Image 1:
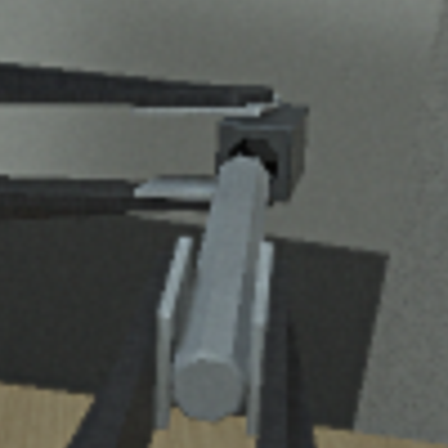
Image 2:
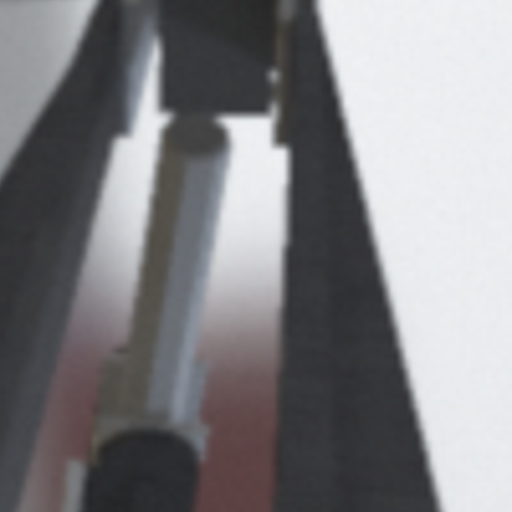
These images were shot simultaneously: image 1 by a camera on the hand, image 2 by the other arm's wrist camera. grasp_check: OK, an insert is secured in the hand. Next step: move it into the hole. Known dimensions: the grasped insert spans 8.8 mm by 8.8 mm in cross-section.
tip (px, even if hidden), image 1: (243, 180)
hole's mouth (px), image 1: (252, 163)
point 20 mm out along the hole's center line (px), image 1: (235, 187)
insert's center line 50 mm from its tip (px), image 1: (224, 289)
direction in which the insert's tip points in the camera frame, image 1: [0.10, -0.33, 0.94]
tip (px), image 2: (197, 132)
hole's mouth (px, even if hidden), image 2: (212, 84)
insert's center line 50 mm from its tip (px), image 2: (154, 385)
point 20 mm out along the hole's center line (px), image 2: (206, 211)
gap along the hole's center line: 7 mm
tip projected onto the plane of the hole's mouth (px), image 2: (199, 87)
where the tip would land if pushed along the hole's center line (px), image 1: (248, 172)
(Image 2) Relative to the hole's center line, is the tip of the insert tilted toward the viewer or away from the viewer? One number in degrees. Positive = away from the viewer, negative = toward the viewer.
-6
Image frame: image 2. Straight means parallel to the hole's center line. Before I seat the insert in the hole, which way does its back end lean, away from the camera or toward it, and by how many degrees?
Away from the camera, by 6 degrees.
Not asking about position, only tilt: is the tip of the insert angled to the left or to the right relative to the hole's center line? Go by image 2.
right
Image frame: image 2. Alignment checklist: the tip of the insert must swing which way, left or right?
left
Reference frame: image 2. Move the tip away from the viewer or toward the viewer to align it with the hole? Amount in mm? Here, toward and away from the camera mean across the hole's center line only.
away, 1 mm
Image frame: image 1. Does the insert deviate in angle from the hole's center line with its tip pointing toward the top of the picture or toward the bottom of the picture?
up
